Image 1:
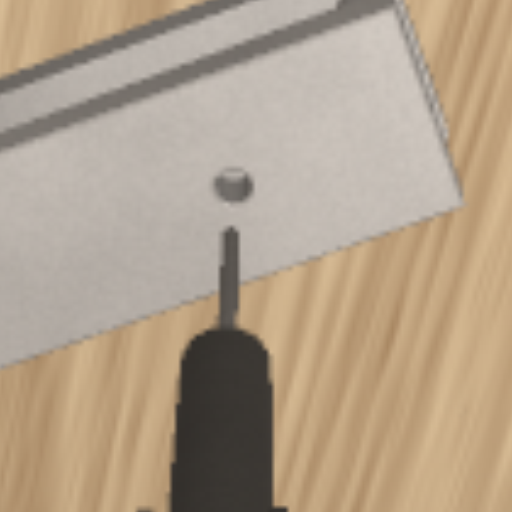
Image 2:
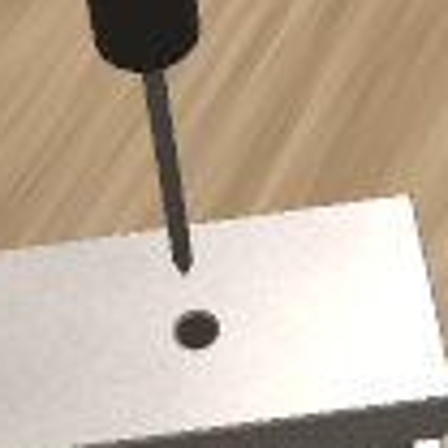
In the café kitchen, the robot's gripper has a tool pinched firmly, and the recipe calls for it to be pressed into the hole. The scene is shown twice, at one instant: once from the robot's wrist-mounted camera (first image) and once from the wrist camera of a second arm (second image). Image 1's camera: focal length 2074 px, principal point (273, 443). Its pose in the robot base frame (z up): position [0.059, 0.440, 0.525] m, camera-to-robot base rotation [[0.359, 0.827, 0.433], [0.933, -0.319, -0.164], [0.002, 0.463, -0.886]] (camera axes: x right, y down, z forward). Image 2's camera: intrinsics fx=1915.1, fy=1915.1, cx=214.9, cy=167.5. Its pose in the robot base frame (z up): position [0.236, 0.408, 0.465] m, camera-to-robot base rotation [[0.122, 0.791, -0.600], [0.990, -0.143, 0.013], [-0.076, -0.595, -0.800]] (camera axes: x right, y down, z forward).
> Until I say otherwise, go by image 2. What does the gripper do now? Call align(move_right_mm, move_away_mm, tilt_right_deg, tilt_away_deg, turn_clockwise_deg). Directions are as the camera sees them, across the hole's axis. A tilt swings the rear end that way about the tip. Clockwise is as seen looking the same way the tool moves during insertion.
align(0.2, 0.4, 0, 0, 0)
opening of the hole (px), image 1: (233, 188)
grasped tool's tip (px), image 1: (231, 226)
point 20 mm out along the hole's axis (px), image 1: (230, 256)
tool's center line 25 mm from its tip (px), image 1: (227, 321)
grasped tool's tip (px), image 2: (185, 276)
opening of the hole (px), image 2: (196, 329)
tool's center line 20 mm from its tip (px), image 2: (165, 148)
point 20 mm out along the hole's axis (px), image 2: (177, 213)
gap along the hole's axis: 10.4 mm
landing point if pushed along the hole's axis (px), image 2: (194, 333)
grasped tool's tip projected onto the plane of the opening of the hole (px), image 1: (232, 192)
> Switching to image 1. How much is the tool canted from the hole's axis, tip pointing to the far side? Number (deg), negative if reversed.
0
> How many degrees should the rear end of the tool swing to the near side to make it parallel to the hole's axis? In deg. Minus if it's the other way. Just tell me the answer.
0
